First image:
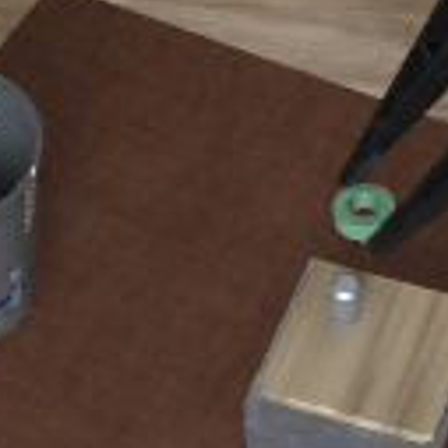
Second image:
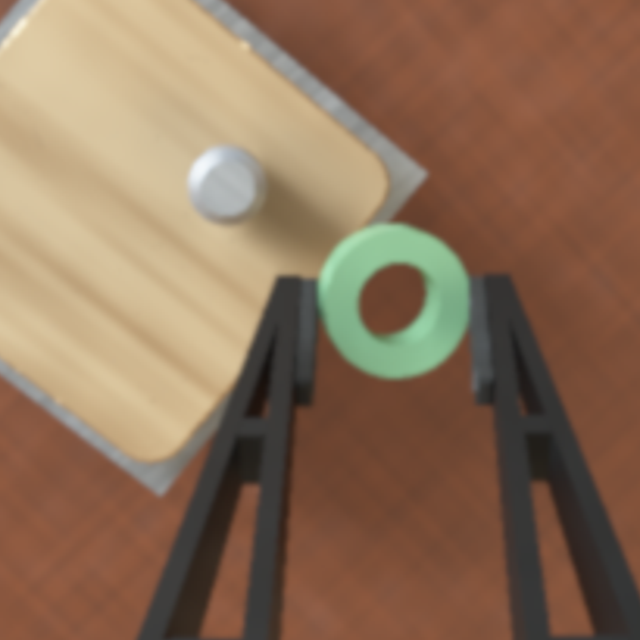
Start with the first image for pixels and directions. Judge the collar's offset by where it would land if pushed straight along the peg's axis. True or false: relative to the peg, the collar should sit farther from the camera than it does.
False
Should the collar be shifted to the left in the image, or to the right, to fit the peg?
It should be shifted to the left.
